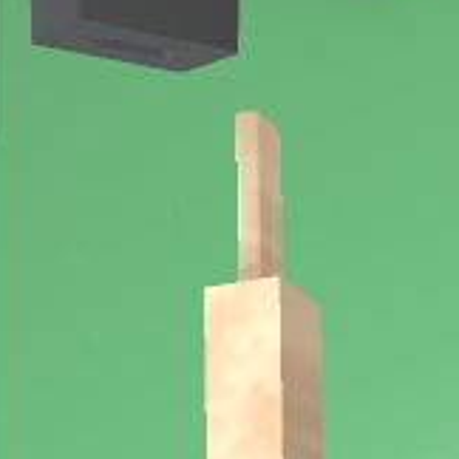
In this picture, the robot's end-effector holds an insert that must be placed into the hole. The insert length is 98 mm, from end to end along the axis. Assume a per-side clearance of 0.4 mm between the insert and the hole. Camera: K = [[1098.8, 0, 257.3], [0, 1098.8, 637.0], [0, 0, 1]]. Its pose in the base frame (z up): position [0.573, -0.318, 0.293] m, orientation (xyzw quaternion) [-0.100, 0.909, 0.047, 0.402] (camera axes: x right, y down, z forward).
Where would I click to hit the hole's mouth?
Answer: (134, 48)

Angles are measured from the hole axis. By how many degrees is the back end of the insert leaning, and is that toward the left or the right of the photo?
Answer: 2°, toward the right.

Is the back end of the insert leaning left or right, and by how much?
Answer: Right, 2°

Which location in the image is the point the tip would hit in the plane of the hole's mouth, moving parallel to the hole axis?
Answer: (262, 67)

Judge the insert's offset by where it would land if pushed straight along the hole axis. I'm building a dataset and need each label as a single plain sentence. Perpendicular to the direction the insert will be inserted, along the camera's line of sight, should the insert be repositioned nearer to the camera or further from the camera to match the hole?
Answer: It should be repositioned nearer to the camera.

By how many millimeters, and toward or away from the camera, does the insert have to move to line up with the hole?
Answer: 4 mm toward the camera.

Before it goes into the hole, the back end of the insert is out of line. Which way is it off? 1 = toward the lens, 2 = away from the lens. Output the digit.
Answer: 1

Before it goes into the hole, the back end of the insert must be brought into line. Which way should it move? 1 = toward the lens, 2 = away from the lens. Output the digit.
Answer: 2

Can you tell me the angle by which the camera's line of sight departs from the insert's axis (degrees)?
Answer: 65 deg

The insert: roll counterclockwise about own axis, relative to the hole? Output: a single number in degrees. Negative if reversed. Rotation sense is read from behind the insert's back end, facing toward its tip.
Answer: -32

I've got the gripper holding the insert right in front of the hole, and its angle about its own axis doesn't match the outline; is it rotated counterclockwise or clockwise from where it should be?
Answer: It's rotated 32° clockwise from where it should be.

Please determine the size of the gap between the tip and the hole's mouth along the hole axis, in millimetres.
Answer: 4 mm

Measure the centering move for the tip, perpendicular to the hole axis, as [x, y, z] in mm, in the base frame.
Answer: [3.3, 1.4, 10.1]

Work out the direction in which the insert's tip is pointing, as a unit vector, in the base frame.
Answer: [0.23, -0.97, 0.01]

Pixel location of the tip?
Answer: (260, 125)

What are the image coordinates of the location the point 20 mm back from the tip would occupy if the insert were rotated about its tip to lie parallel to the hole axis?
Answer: (251, 376)

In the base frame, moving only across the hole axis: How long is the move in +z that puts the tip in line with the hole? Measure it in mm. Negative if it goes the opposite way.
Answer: 10

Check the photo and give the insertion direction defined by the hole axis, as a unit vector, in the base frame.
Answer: [0.00, -0.99, 0.14]
